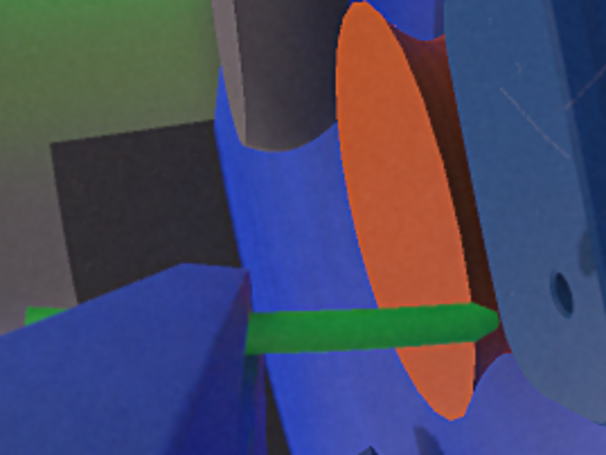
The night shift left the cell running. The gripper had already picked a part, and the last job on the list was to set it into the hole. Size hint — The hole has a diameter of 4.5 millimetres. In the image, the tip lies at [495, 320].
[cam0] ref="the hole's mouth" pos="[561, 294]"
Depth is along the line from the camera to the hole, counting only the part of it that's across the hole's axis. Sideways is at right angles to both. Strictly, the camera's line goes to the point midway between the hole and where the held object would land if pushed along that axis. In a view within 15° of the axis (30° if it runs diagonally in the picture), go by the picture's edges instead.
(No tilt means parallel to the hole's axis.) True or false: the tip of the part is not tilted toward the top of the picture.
True
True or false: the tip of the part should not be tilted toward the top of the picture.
False
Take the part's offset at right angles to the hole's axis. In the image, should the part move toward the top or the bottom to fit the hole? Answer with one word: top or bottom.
top
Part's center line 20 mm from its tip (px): [293, 332]
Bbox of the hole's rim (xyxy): [551, 273, 571, 314]
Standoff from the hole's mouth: 0.75 cm
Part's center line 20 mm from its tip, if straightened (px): [299, 369]
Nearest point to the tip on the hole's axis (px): [494, 313]
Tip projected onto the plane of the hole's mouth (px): [562, 300]
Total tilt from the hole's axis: 10°
